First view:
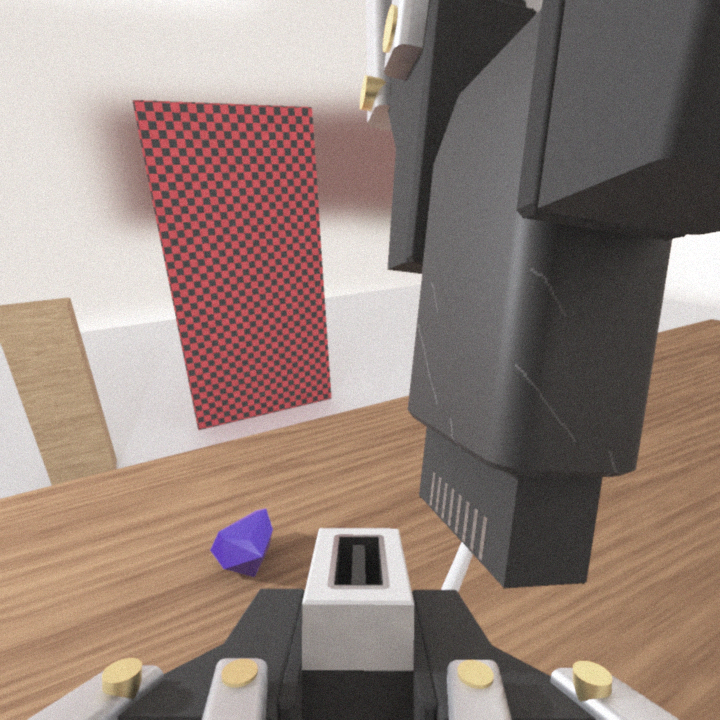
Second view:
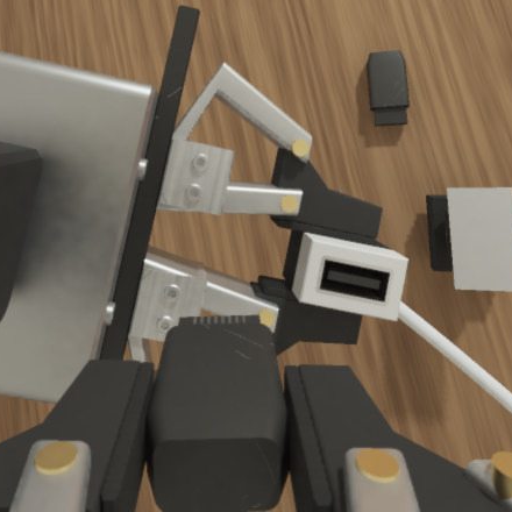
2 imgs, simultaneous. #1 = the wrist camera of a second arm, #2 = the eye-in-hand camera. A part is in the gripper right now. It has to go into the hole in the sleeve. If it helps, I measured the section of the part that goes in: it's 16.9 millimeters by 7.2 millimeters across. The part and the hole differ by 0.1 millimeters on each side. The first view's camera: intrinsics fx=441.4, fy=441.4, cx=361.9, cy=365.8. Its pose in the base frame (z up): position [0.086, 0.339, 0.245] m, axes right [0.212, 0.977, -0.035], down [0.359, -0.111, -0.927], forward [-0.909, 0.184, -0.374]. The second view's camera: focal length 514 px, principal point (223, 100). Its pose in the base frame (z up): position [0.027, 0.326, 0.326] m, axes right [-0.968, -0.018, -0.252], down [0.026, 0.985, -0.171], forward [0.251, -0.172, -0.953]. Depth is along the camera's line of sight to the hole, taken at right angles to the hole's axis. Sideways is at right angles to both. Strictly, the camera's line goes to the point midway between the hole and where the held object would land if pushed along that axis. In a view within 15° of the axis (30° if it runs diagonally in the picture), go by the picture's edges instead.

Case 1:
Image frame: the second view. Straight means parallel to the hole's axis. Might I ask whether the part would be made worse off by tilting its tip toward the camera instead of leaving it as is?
Yes
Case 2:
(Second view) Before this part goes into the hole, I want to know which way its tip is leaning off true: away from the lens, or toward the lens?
Toward the lens
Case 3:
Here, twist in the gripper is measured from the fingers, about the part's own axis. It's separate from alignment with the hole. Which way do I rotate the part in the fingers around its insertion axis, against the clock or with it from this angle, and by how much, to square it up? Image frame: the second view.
With the clock, 3°
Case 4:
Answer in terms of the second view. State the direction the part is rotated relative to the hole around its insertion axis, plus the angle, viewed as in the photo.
counterclockwise, 14°
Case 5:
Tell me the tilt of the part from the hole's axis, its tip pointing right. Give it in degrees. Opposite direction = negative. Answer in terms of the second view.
5
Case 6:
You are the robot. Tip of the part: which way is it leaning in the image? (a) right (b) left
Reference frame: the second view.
a
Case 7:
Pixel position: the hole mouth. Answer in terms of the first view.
(358, 558)
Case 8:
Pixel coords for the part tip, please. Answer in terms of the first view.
(487, 533)
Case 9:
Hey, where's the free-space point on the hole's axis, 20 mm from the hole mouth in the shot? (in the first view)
(359, 442)
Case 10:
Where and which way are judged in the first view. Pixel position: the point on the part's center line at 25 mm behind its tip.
(522, 261)
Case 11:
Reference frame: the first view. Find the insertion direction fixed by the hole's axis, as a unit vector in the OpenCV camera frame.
[-0.01, 1.00, 0.05]
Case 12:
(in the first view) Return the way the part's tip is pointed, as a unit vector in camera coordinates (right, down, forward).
[-0.10, 0.99, 0.10]
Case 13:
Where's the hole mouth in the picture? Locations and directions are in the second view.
(354, 280)
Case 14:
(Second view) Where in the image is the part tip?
(220, 332)
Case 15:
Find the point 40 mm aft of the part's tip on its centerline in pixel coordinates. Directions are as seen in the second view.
(216, 471)
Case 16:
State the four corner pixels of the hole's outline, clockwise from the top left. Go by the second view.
(325, 259), (390, 272), (384, 302), (319, 289)
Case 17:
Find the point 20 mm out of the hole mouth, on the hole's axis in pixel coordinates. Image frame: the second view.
(384, 307)
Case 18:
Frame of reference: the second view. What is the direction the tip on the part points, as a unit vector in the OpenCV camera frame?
[0.00, -0.01, 1.00]
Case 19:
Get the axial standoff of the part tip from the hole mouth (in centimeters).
1.90 cm
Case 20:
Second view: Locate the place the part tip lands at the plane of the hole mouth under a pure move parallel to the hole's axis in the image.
(215, 302)
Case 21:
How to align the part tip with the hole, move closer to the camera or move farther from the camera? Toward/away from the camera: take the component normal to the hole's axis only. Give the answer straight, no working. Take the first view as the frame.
farther
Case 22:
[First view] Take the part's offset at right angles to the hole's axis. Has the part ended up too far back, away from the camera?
No
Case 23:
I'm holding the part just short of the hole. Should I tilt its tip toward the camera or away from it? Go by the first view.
Toward the camera.
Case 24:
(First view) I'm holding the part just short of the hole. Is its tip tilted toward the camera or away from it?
Away from the camera.
